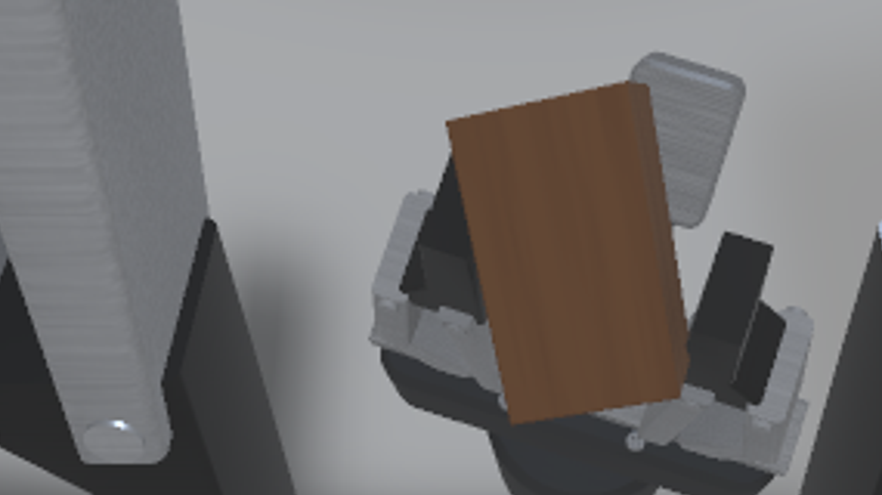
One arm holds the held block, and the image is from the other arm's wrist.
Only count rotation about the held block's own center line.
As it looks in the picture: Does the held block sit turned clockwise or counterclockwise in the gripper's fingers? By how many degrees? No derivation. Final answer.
counterclockwise, 27°

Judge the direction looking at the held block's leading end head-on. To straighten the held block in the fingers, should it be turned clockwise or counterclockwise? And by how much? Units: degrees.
clockwise, 27°

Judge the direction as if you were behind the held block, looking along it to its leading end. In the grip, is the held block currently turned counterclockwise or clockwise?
clockwise

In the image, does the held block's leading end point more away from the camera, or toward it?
toward

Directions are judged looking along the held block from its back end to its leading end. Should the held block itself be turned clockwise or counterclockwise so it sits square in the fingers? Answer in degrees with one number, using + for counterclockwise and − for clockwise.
27
